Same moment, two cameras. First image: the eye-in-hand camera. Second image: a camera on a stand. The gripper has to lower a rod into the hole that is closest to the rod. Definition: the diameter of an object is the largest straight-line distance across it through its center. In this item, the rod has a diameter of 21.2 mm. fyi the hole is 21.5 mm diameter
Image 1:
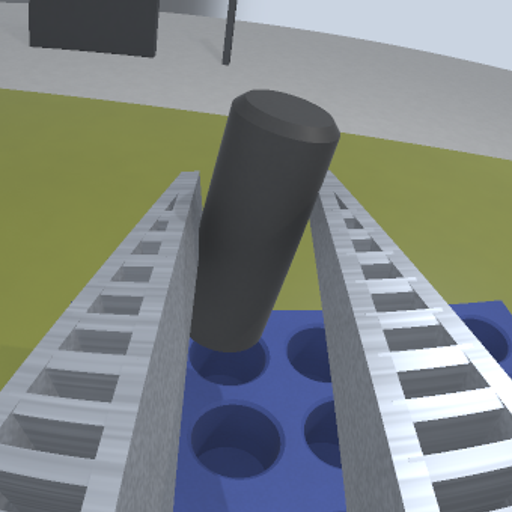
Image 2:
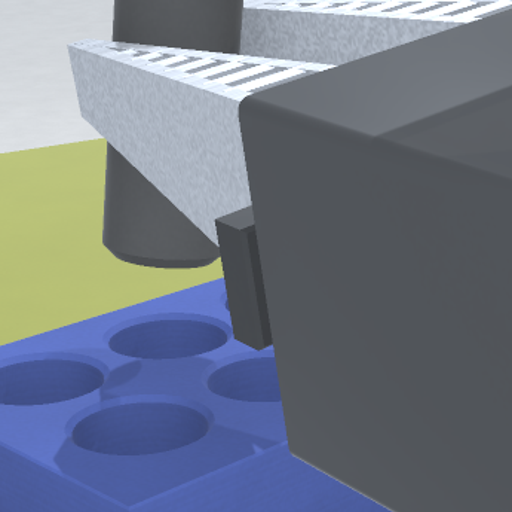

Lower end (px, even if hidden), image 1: [219, 324]
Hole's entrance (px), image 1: [227, 353]
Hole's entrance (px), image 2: [168, 335]
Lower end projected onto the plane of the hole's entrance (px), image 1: [214, 368]
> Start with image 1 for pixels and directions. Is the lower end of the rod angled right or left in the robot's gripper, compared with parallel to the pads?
Left
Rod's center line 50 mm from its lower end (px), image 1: [279, 140]
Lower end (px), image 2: [163, 256]
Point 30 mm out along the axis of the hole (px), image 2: [158, 175]
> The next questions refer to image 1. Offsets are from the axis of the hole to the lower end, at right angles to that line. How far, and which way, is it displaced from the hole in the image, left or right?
3.2 mm left
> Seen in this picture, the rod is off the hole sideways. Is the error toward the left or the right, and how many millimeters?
Toward the left, 3.2 mm
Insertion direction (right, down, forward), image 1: [-0.12, 0.89, 0.44]
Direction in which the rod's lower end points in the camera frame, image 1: [-0.27, 0.87, 0.42]
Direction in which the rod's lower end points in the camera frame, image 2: [-0.11, 0.96, 0.27]
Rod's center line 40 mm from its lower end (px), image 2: [177, 24]
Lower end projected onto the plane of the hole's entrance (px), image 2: [169, 348]
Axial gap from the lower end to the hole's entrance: 17.2 mm
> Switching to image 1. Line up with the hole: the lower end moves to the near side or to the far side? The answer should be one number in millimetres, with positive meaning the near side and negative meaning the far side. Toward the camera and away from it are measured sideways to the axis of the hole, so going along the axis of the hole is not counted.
-6.1
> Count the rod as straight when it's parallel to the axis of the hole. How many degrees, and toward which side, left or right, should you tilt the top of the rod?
8.4 degrees, left
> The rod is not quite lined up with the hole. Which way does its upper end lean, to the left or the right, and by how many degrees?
To the right, 8.4°
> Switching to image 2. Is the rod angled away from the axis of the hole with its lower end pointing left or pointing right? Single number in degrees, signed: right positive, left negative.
-6.8
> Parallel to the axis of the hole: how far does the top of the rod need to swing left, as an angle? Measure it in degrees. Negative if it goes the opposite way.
+6.8
